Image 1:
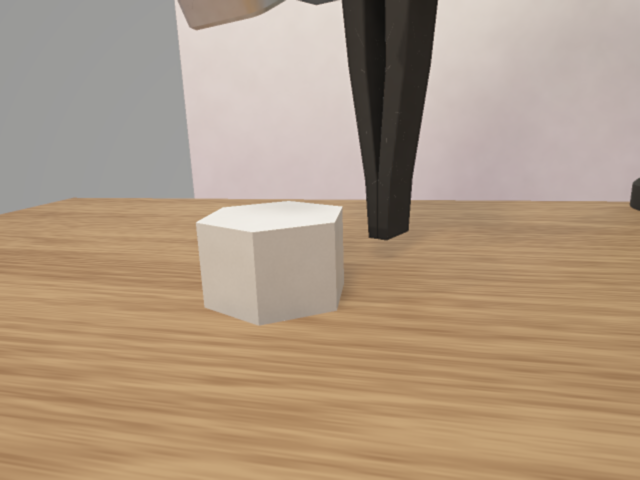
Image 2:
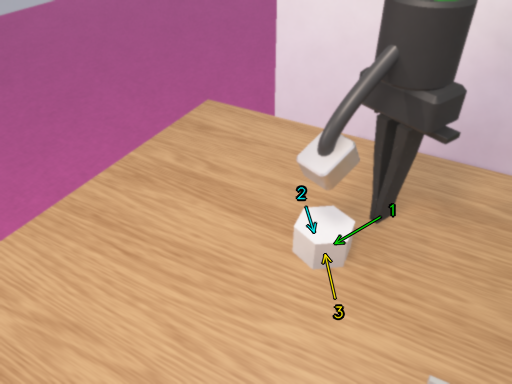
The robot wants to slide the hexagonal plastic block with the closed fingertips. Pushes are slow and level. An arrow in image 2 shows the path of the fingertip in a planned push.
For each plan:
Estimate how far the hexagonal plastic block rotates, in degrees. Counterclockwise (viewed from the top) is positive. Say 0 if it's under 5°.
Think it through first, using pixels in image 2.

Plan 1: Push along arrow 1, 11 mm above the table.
Center of mass: (323, 236)
Path: (380, 217) to (335, 243)
Looking along the push, its line passes 10 mm left of the center of mass.
Pushing on the left turns it clockwise.
Answer: -11
